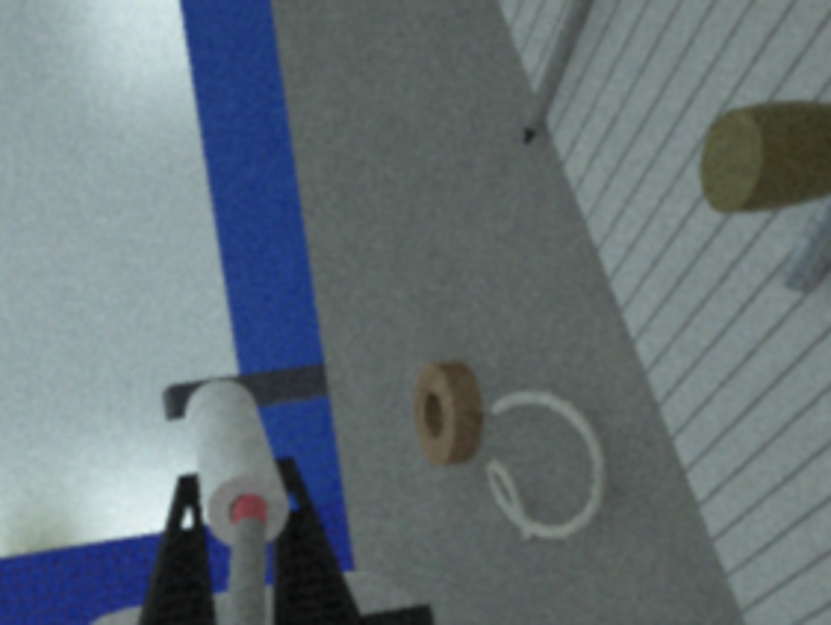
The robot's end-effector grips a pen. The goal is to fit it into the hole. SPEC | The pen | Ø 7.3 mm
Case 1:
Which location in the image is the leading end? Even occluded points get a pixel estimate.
(251, 507)

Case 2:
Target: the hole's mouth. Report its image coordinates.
(247, 511)

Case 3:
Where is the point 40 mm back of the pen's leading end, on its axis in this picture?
(246, 600)

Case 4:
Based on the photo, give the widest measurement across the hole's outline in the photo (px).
37 px

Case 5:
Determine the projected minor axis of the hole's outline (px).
33 px

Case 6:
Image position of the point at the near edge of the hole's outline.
(243, 495)

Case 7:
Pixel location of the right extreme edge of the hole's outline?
(265, 506)

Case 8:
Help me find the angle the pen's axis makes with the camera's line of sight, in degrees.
26°

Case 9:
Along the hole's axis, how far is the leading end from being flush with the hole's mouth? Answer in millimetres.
0.6 mm

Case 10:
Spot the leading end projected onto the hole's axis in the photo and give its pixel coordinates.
(248, 513)

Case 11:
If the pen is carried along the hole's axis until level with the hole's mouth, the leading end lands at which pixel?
(250, 506)

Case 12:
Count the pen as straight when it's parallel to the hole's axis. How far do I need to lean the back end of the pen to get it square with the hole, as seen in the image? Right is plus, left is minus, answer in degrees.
8°

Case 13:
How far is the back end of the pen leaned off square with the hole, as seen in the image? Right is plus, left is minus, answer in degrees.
-8°

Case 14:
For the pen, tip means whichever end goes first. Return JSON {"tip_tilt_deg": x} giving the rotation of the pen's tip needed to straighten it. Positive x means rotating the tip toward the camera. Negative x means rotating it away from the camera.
{"tip_tilt_deg": 4}

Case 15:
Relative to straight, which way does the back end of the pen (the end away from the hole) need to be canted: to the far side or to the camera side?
Far side
